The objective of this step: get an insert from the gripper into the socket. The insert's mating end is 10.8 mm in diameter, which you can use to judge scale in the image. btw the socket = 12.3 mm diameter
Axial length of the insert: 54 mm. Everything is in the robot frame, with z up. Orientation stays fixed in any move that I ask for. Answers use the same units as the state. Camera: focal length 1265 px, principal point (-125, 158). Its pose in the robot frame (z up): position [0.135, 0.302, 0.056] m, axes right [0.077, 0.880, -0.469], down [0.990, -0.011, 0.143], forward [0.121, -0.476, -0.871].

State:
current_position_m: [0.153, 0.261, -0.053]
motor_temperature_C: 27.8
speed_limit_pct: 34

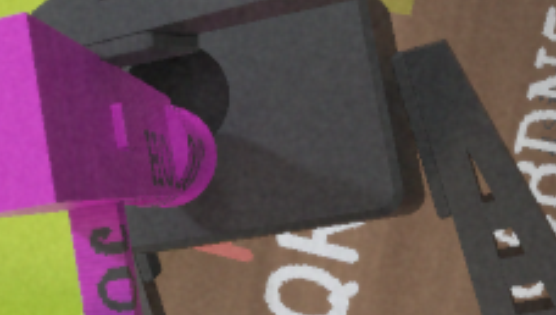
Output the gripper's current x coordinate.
0.153
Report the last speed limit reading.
34%
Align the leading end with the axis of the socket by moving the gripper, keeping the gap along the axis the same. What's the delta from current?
[-0.007, 0.000, -0.001]
